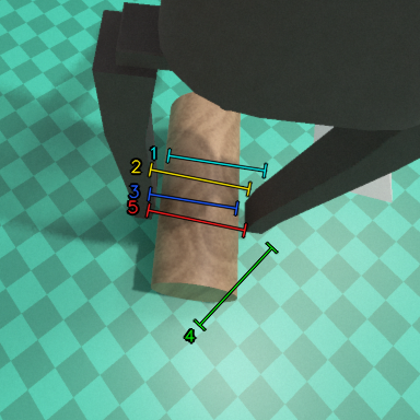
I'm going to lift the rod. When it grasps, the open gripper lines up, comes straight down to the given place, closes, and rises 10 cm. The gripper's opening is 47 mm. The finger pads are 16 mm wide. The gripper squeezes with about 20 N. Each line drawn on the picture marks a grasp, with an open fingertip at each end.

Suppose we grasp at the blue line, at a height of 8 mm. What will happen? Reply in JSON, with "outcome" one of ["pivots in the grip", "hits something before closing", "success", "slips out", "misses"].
{"outcome": "success"}
